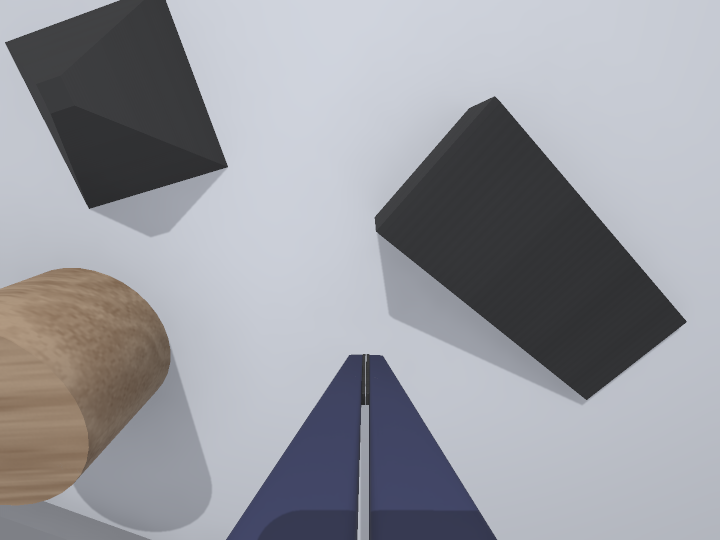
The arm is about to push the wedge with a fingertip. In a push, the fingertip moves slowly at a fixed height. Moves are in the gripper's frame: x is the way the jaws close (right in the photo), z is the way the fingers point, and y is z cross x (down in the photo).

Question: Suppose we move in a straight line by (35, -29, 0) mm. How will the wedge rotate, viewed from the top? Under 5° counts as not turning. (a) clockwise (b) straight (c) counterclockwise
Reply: b

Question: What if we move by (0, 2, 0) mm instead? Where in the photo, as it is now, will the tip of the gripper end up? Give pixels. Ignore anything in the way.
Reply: (365, 364)
